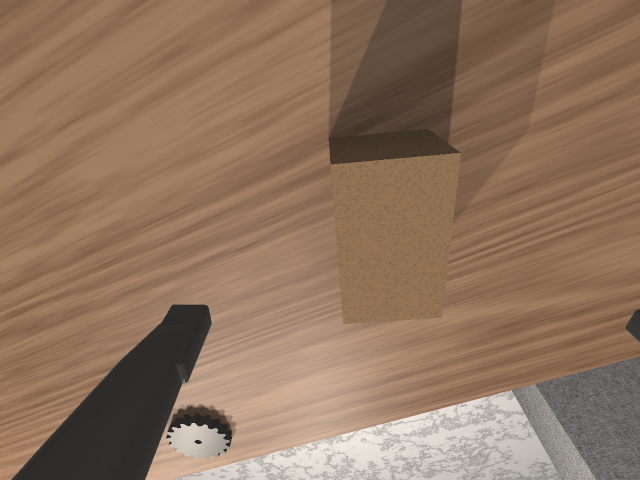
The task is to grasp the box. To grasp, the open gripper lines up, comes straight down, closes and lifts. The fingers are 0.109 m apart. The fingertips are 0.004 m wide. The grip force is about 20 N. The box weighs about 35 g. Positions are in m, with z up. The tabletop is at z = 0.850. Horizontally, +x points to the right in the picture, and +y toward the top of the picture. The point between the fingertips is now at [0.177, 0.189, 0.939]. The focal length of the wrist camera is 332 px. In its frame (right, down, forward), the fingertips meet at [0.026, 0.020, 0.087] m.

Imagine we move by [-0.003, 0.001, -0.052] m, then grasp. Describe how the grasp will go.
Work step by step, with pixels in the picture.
Open fingertips: [242, 222] and [517, 225]
Their height above the table: 0.037 m
Way in: clear.
The fingers overlap it by 0.004 m from their tips.
Width at the pads: 0.045 m
Once gripped, the pads press on it about 5° from head-on.
Weight: about 35 g
Center of mass: [385, 227], 0.010 m horizontally from the middle of where it's gripped
The pads can hold that.
Answer: It's held firmly, and lifts cleanly.
